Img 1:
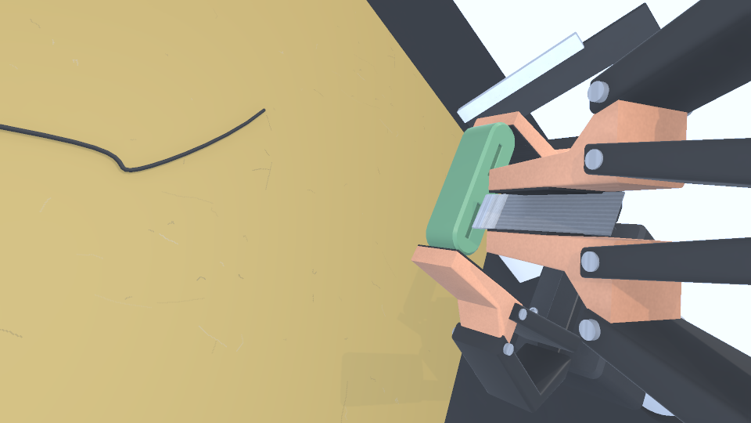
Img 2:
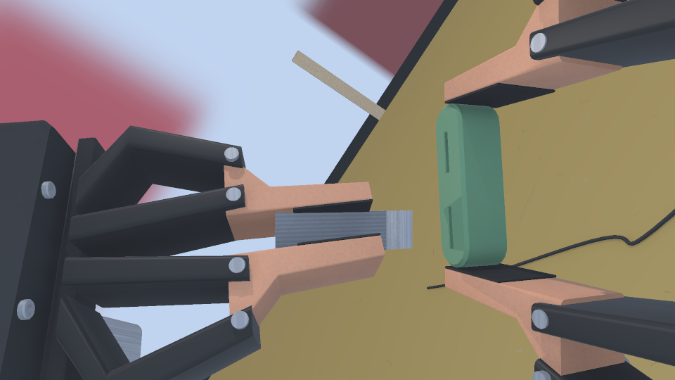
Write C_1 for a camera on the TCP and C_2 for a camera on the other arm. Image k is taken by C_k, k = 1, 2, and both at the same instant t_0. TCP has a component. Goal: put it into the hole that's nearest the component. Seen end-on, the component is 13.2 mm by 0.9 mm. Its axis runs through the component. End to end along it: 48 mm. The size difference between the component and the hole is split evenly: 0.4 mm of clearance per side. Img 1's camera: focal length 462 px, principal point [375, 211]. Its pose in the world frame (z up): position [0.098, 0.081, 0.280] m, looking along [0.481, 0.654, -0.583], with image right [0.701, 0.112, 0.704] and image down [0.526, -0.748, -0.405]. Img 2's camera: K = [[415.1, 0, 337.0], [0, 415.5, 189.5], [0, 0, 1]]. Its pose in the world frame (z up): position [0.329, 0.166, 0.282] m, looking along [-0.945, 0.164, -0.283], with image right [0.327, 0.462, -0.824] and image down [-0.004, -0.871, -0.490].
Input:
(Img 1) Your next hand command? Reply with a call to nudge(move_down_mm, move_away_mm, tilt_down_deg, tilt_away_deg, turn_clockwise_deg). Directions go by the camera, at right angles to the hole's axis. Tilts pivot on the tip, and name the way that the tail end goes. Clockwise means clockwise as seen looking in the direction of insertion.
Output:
nudge(3.4, 7.6, 0, 0, -4)
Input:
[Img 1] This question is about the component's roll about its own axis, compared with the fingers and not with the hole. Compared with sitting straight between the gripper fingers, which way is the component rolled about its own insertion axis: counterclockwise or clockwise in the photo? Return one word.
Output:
clockwise
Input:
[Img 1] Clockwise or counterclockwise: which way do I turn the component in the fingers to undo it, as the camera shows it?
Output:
counterclockwise
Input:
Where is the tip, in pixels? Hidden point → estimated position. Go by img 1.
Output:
[479, 211]
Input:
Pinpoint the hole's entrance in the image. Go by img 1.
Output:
[473, 220]
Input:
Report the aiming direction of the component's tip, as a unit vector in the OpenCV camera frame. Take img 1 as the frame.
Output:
[-0.56, -0.01, 0.83]
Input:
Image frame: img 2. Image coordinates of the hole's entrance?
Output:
[450, 228]
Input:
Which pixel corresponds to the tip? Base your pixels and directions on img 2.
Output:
[411, 229]
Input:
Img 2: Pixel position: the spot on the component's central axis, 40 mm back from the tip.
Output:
[300, 233]
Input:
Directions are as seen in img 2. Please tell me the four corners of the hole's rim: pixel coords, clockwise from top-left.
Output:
[447, 207], [450, 207], [452, 249], [449, 248]
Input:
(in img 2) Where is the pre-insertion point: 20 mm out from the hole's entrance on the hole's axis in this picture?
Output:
[397, 229]
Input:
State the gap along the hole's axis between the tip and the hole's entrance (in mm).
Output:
10 mm
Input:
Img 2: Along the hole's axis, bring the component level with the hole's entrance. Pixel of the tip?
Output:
[436, 228]
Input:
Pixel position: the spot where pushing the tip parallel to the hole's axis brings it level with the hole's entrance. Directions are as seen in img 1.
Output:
[458, 210]
